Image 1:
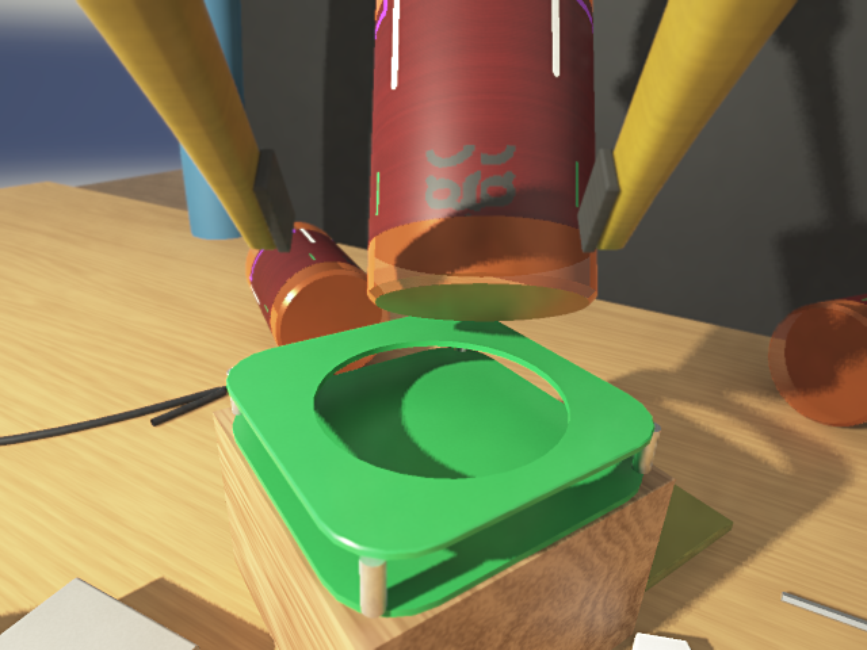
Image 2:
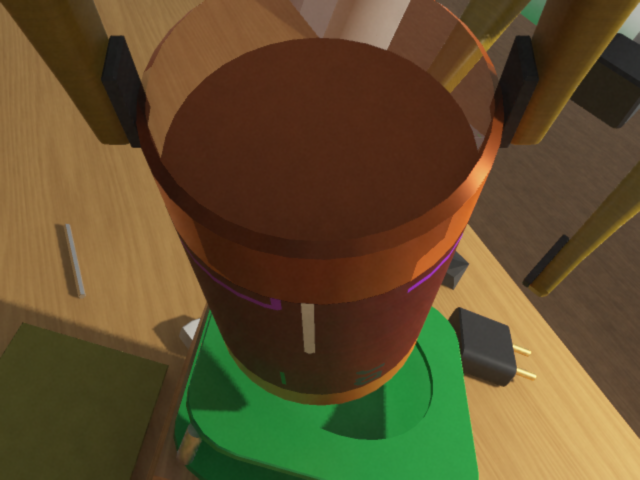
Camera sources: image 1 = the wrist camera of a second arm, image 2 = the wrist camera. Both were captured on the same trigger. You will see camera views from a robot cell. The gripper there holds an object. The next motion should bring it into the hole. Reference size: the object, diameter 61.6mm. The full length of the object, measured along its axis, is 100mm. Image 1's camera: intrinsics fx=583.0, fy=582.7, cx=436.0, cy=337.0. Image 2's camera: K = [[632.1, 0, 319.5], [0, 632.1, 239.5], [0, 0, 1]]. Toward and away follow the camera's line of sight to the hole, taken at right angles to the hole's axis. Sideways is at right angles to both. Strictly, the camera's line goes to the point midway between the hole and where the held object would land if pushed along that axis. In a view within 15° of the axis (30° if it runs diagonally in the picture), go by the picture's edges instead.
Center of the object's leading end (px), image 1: (480,305)
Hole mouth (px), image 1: (441,396)
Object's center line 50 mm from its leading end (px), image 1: (481,131)
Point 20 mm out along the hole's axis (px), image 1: (445,328)
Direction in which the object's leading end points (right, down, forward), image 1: [-0.02, 0.99, -0.12]
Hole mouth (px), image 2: (342,351)
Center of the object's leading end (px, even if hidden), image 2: (320,305)
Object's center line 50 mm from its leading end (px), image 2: (320,228)
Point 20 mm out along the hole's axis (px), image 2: (366,311)
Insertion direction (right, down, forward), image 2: [-0.36, 0.75, 0.56]
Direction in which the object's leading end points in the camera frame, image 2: [0.00, 0.46, 0.89]
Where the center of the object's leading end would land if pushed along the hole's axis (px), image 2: (296,349)
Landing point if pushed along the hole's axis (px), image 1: (475,372)
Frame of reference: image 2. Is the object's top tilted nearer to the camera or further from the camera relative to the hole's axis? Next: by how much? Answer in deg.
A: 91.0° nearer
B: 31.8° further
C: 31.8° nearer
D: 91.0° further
C
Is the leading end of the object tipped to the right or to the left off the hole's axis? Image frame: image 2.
Right
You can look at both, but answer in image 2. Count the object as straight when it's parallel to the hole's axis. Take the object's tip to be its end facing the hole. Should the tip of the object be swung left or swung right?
It should be swung left.
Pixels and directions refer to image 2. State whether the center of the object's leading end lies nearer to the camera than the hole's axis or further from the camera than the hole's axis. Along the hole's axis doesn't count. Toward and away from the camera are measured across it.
Nearer
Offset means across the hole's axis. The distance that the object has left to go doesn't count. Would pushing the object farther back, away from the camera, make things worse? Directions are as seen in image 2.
No
